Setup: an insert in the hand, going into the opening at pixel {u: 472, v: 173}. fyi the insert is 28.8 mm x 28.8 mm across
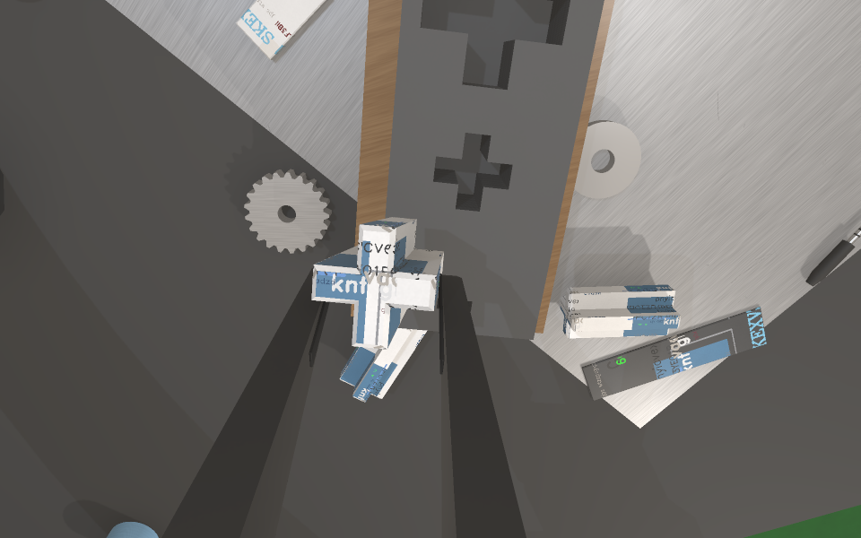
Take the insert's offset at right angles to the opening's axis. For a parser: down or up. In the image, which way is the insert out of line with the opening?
down
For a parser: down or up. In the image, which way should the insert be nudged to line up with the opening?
up
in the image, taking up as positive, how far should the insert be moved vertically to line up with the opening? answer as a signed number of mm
+22.6 mm
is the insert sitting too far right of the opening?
no
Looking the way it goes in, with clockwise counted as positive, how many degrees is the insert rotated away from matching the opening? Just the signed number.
-1.8
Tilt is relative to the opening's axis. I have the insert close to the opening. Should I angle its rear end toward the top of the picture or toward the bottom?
Bottom
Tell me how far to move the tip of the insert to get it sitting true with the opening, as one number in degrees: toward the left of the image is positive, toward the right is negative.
3.9°
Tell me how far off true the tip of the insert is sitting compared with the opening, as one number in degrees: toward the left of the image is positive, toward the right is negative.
-3.9°
